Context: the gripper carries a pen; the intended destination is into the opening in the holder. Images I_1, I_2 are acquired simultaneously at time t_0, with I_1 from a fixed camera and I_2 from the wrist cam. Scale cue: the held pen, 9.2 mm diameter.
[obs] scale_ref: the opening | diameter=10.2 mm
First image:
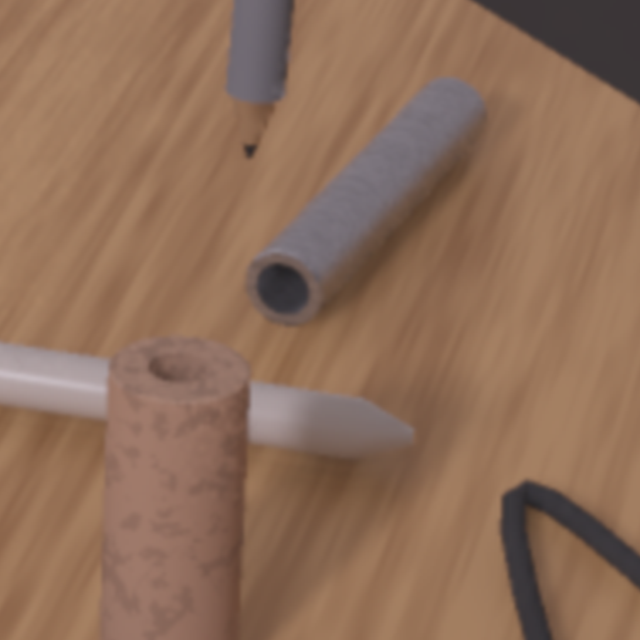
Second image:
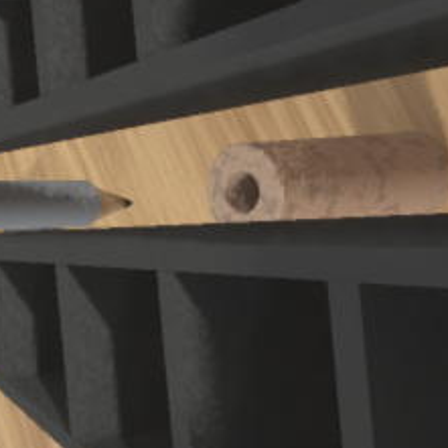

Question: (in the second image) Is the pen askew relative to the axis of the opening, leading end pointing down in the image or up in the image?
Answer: Down
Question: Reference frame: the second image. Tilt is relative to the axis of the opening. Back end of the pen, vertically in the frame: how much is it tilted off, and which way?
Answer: 4°, up
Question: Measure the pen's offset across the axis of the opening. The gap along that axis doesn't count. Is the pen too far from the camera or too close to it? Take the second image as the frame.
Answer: Too close to the camera, by 12 mm.
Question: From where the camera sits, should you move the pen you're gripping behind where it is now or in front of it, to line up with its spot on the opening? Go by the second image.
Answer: Behind
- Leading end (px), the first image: (249, 158)
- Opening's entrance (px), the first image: (179, 367)
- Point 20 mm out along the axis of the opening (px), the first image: (184, 257)
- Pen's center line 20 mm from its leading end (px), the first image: (260, 38)
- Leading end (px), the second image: (131, 203)
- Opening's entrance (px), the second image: (241, 192)
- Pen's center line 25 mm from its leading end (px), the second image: (25, 204)
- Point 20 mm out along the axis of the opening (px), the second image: (174, 198)
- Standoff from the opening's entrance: 41 mm
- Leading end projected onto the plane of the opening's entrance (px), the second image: (283, 188)
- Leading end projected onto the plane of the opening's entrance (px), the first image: (237, 391)
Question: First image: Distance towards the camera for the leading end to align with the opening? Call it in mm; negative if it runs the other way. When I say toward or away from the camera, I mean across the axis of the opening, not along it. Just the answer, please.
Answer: -7
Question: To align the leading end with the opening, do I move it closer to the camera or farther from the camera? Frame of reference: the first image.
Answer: Farther
